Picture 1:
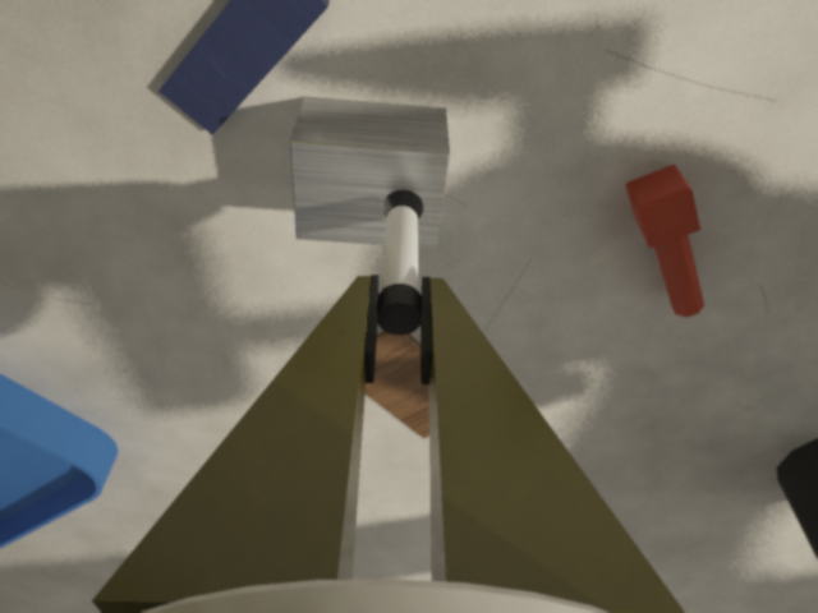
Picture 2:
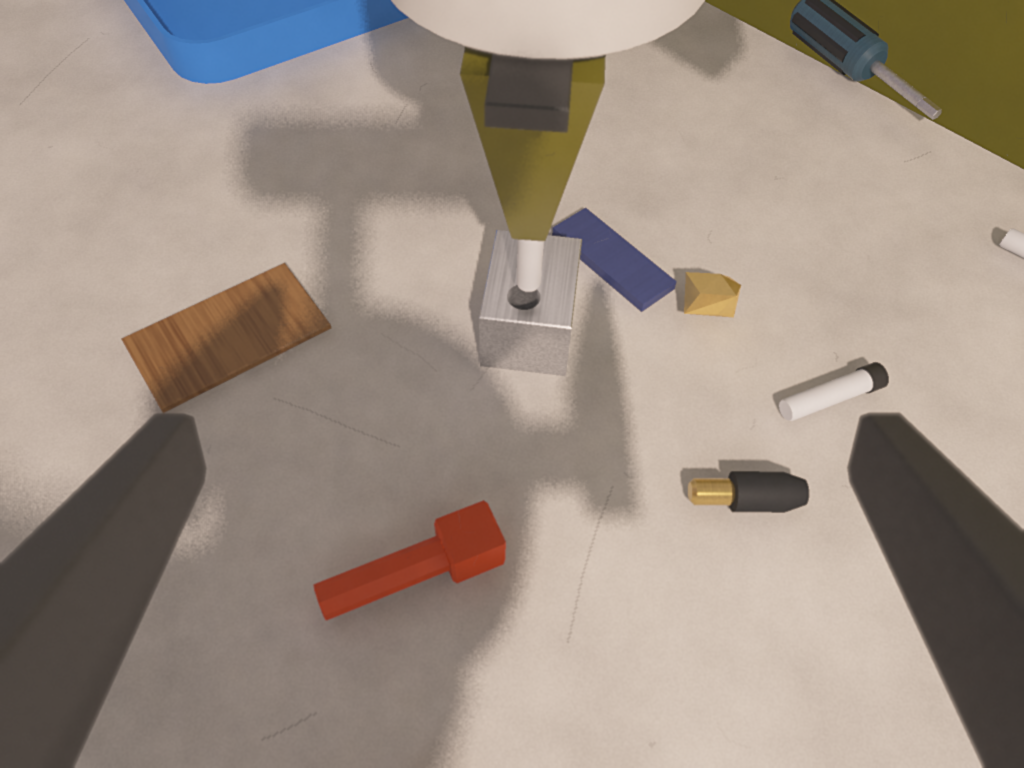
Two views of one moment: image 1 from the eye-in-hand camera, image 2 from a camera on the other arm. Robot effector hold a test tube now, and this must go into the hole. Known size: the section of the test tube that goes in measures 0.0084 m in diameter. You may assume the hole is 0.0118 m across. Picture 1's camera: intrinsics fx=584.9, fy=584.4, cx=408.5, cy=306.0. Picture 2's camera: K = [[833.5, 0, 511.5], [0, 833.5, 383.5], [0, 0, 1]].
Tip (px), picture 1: (402, 217)
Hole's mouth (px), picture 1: (402, 207)
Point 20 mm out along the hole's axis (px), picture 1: (401, 249)
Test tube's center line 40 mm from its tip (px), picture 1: (399, 318)
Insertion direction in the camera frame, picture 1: [0.01, -0.67, 0.74]
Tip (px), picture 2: (528, 283)
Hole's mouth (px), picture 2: (523, 296)
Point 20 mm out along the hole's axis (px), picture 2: (525, 257)
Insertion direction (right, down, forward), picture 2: [-0.02, 0.56, 0.83]
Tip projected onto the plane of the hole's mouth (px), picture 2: (527, 296)
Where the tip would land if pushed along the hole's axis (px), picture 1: (402, 203)
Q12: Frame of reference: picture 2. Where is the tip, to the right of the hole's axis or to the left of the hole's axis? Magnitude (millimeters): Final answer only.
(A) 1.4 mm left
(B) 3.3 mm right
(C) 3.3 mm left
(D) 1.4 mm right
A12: D
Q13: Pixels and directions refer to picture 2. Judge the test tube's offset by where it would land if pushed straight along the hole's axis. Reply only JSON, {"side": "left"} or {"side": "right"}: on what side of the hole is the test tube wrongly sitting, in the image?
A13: {"side": "right"}
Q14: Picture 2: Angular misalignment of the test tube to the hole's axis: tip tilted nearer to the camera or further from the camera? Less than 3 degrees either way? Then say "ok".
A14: ok
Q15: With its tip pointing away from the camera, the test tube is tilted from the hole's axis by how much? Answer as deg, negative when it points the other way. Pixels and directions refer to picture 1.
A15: 0
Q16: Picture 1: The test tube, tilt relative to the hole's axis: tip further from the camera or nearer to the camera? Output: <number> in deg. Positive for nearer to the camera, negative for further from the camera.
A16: 0
